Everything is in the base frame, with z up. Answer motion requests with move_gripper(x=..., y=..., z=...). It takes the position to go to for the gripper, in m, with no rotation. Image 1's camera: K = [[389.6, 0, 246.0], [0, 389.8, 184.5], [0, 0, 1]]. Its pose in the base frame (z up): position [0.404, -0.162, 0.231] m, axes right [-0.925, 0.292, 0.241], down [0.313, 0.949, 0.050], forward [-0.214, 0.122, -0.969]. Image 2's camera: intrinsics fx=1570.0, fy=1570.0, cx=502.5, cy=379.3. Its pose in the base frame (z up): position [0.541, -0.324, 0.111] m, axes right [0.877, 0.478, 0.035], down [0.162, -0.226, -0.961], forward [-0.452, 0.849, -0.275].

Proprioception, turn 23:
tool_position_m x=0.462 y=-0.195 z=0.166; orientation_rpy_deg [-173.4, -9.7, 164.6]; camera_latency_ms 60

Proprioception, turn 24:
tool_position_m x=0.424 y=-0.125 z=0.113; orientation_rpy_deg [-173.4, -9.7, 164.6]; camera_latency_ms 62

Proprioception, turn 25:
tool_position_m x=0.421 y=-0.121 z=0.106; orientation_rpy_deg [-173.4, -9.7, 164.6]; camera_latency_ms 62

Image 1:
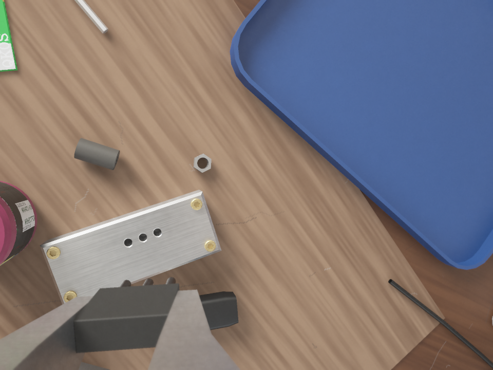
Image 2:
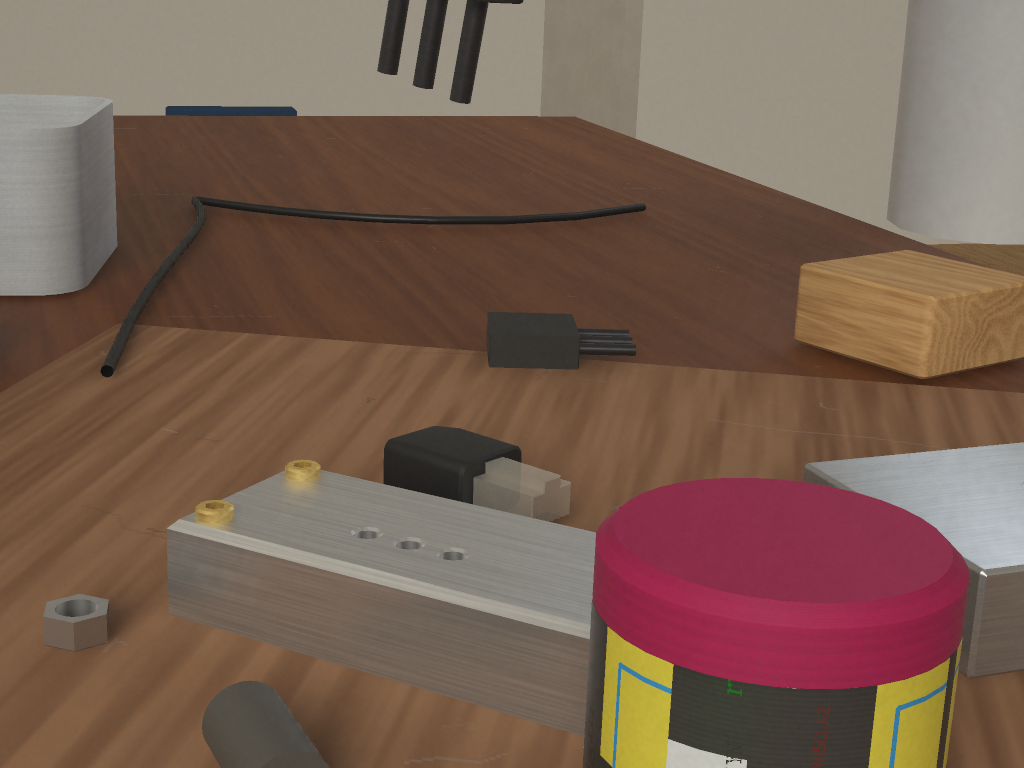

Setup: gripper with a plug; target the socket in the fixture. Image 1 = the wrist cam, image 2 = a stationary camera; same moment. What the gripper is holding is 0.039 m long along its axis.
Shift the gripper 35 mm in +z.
move_gripper(x=0.421, y=-0.121, z=0.141)
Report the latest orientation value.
[-173.4, -9.7, 164.6]
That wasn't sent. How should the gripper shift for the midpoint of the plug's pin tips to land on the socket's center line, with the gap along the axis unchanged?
move_gripper(x=0.423, y=-0.125, z=0.106)
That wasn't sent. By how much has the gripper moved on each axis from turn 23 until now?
x=-0.041 y=0.074 z=-0.060
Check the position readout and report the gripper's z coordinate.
0.106 m
